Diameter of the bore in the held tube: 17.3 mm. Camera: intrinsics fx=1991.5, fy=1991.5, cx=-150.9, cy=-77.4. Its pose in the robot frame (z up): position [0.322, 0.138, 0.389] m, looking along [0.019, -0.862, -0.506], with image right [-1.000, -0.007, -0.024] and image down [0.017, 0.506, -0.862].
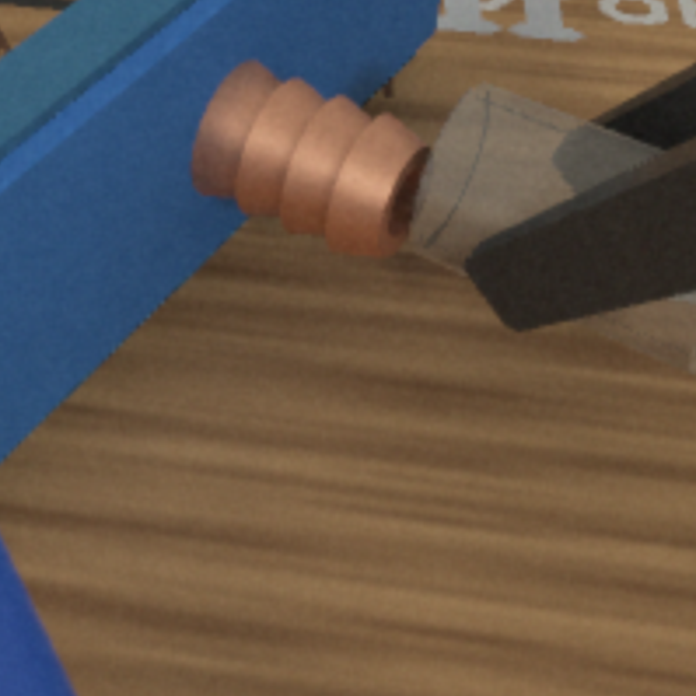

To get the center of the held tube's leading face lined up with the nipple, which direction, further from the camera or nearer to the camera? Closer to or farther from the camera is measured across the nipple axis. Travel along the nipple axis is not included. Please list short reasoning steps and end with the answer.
Leading end at [450, 168], nipple at [406, 201]
Gap along the axis ≈ 1.4 mm
Pushed straight on, it lands at [439, 163]
Its miss has a component of 15.7 px further from the camera
Scale that way ≈ 2.68 px/mm
Offset = 15.7 / 2.68 = 5.9 mm
Final answer: nearer

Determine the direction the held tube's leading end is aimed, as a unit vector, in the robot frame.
[0.78, -0.62, 0.02]

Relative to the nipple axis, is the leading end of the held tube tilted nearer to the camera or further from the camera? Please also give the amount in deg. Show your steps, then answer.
Leading end at [450, 168]
10 mm back along its center line: [536, 203]
If it were straight, that would be at [536, 202]
The difference has a component of 0.6 px further from the camera
At about 2.3 px/mm, that's 0.6 / 2.3 = 0.3 mm
Its rear end leans asin(0.3 / 10) = 2° that way, so its leading end points nearer to the camera
Final answer: nearer, 2°

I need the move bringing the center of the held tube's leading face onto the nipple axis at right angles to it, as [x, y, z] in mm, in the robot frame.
[5.0, 6.1, -0.5]

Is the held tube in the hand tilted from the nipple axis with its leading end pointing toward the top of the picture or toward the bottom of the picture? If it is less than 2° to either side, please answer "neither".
neither

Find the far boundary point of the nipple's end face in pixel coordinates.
[423, 208]

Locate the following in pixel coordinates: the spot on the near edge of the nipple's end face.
[389, 195]

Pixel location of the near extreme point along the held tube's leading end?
[427, 157]

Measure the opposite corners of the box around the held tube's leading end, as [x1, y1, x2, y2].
[408, 82, 491, 253]

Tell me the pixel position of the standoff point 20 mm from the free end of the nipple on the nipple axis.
[582, 275]

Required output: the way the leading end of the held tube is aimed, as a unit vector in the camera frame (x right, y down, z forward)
[-0.78, -0.32, 0.54]

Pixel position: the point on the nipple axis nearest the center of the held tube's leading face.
[418, 206]

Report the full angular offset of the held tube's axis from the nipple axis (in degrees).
2°
